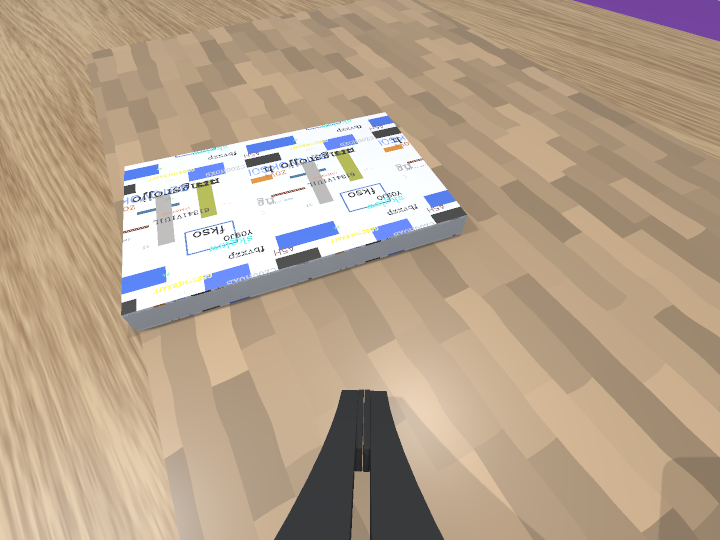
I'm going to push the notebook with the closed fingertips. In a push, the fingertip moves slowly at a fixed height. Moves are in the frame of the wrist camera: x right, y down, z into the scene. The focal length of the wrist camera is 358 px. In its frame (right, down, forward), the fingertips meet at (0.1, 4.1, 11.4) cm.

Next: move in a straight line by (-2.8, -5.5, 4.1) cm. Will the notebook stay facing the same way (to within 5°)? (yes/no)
yes

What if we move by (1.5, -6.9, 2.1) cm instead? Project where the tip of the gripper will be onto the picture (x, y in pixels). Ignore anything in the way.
(401, 195)

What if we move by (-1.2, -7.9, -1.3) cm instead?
(323, 134)
